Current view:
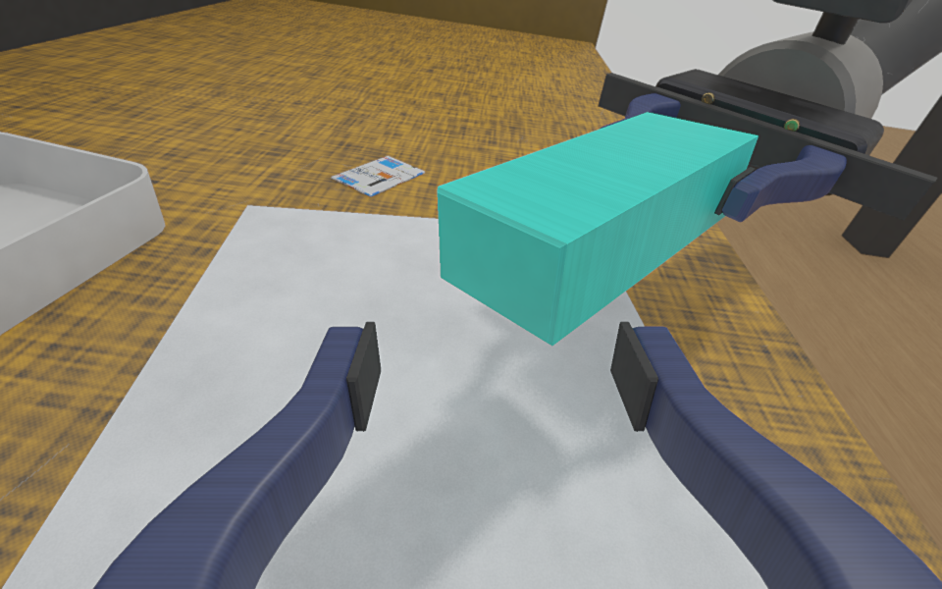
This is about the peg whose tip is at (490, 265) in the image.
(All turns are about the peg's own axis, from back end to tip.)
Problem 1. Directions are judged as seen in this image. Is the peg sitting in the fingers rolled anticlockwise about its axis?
yes
